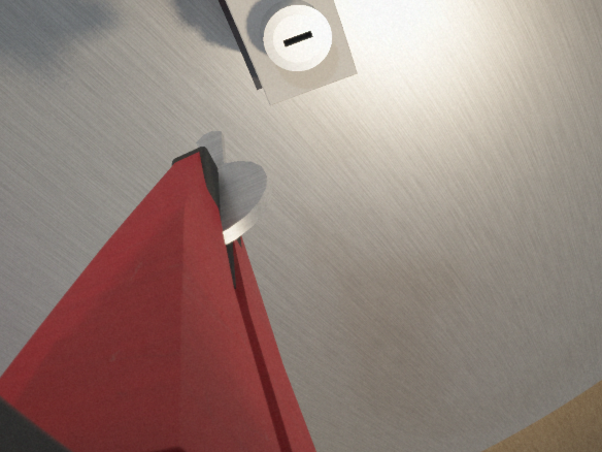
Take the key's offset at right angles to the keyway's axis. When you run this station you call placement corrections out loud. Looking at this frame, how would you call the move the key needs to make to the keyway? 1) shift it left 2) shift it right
2

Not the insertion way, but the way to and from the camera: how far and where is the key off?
18.6 mm too far from the camera

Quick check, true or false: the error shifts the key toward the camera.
False
